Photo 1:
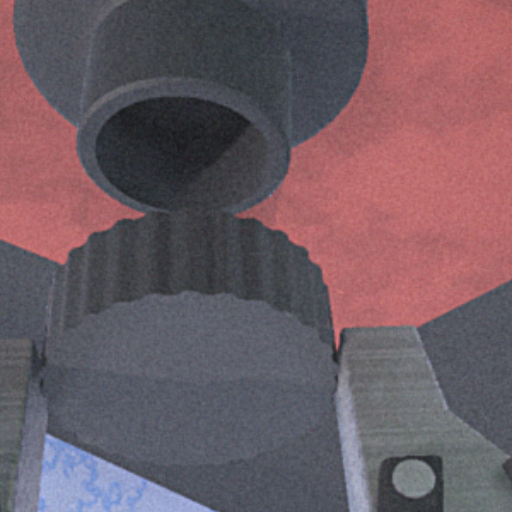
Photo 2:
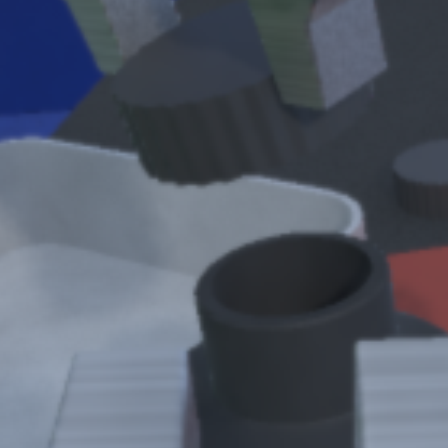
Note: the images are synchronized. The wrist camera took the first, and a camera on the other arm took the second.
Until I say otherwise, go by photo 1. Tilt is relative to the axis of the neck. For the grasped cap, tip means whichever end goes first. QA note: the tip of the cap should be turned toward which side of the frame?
Right
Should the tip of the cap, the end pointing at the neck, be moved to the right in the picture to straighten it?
Yes
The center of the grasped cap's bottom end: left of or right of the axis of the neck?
Right
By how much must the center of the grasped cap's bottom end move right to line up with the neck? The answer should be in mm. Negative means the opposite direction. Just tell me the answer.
-3
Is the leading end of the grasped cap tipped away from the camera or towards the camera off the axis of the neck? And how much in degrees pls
Away, 10°
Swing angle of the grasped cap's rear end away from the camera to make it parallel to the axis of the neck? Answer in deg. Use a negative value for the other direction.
10
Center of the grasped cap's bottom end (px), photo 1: (189,310)
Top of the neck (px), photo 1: (183,159)
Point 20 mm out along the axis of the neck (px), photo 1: (174,268)
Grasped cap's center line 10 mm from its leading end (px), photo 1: (190,368)
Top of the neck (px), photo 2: (291,275)
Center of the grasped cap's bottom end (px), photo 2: (255,120)
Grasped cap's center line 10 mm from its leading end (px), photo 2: (235,65)
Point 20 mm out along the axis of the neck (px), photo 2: (274,164)
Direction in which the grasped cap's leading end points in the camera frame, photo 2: [0.28, 0.78, 0.56]
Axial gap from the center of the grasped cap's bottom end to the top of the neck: 27 mm
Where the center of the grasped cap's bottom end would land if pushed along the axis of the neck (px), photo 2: (279,271)
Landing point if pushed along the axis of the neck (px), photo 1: (200,158)
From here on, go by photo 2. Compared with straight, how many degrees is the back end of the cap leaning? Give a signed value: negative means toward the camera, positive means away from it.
-2°
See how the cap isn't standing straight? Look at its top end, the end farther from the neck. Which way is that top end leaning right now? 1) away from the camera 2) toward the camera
2
